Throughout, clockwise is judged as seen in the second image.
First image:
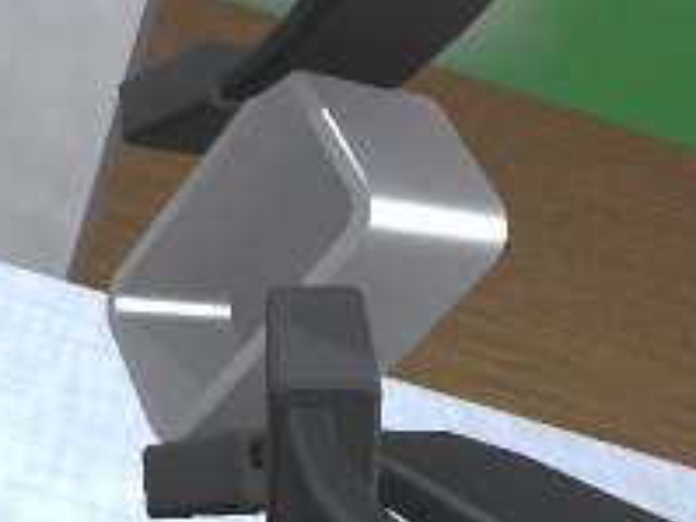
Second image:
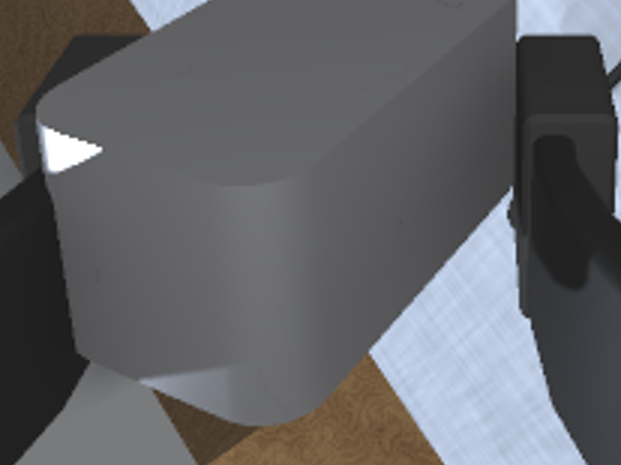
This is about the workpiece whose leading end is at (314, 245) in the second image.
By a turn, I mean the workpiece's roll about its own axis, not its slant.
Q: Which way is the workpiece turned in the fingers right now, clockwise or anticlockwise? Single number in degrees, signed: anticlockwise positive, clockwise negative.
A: -28
